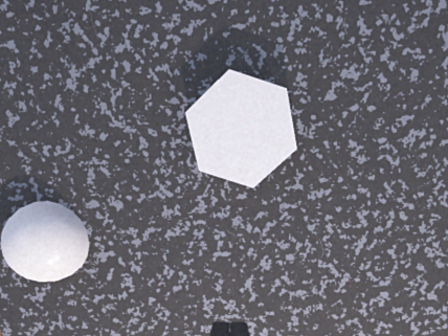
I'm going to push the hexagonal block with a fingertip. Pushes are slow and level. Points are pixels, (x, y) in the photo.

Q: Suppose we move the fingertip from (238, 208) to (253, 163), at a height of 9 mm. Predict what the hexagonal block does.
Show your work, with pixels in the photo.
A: In the photo, it goes mostly up.
The center of mass is at (241, 131).
The push's line passes right of the center of mass.
Pushing up, right of the center of mass, turns it counterclockwise.
Answer: It slides, and turns counterclockwise by about 20° (seen from above).
